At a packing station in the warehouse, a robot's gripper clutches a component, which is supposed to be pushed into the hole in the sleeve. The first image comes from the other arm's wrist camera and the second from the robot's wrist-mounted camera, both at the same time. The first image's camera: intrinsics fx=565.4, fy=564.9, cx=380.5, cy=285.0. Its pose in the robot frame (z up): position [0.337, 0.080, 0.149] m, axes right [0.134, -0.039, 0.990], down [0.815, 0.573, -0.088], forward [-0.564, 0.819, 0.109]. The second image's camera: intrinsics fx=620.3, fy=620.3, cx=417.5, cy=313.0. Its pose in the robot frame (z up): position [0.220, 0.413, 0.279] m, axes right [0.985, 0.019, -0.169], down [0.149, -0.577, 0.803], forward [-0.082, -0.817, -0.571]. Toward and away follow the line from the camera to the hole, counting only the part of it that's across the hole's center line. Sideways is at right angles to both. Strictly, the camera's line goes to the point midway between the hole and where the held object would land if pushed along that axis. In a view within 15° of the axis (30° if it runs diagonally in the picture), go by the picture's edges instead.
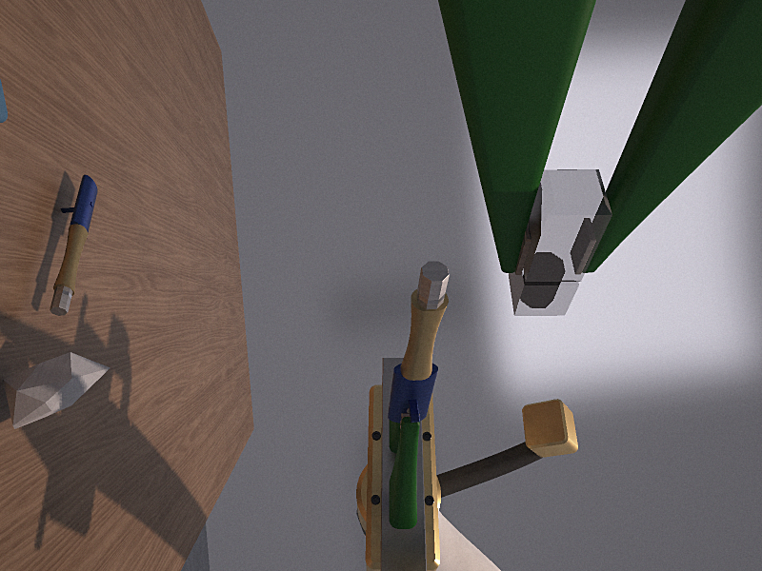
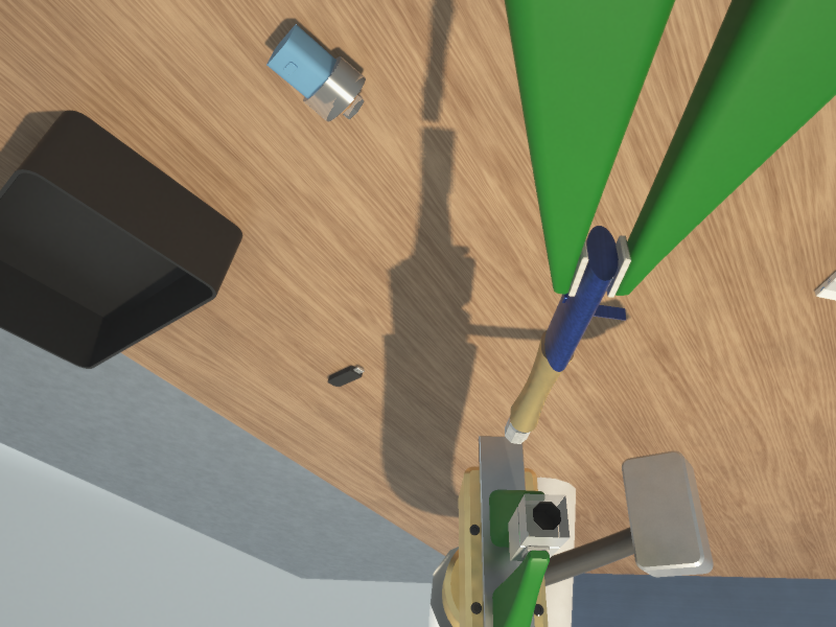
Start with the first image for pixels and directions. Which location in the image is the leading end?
(435, 270)

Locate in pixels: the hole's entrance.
(535, 294)

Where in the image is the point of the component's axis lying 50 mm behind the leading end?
(418, 359)

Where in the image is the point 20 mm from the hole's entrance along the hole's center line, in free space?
(522, 330)

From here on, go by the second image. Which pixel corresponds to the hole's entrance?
(546, 515)

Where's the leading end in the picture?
(515, 433)

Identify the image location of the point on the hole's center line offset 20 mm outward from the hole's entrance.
(559, 498)

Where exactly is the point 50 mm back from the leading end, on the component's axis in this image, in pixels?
(551, 359)

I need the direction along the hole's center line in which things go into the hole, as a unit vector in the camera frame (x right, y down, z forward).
[-0.01, 0.53, 0.85]

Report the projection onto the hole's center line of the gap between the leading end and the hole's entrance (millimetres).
0.5 mm

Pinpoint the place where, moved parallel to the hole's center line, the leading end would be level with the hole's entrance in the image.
(515, 434)

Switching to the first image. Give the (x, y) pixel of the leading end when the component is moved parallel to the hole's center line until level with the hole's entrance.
(435, 269)

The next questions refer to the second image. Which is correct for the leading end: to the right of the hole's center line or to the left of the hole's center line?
Left

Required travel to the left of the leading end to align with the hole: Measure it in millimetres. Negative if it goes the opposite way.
-21.6

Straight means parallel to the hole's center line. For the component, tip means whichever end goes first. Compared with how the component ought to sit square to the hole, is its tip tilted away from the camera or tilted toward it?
Toward it

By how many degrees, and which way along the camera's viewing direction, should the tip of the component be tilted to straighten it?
5° away from the camera

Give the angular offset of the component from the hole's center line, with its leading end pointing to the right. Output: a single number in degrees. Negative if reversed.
-1

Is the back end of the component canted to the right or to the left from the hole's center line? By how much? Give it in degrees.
Right, 1°

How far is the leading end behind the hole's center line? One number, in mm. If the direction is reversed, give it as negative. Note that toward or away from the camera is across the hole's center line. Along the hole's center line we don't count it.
+19.6

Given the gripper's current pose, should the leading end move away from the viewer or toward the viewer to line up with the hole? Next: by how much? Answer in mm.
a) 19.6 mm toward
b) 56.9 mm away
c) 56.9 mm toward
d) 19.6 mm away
a
